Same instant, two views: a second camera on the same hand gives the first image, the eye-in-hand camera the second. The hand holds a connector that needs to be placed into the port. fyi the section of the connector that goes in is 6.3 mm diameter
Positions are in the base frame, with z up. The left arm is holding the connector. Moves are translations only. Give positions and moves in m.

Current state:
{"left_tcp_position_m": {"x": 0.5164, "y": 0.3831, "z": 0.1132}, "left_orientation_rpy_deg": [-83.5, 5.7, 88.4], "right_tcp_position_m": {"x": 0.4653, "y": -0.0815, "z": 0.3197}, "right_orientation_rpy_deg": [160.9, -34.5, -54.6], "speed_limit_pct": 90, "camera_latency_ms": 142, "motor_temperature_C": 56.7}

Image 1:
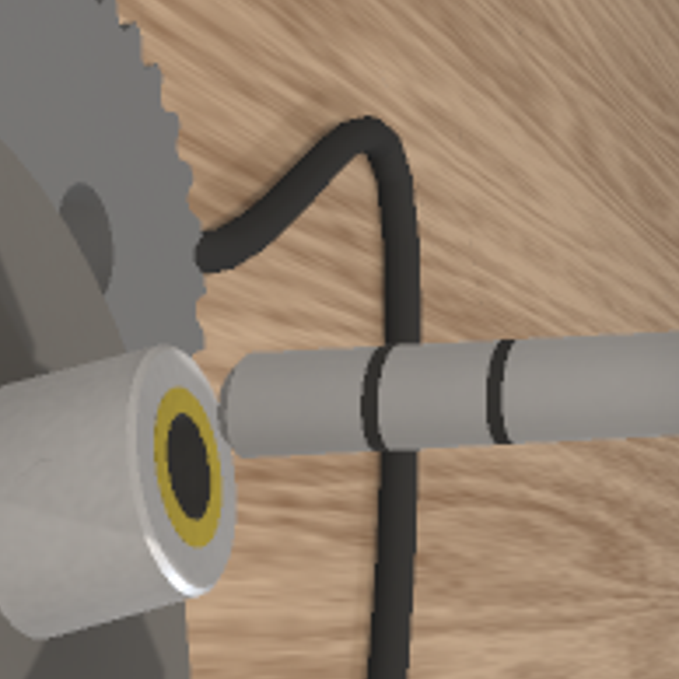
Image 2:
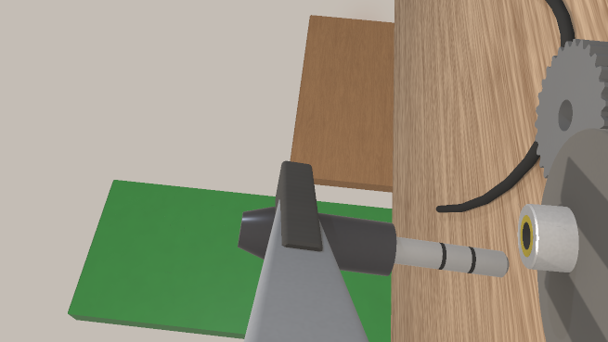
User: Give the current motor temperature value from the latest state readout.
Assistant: 56.7 C
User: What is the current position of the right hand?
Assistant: {"x": 0.4653, "y": -0.0815, "z": 0.3197}
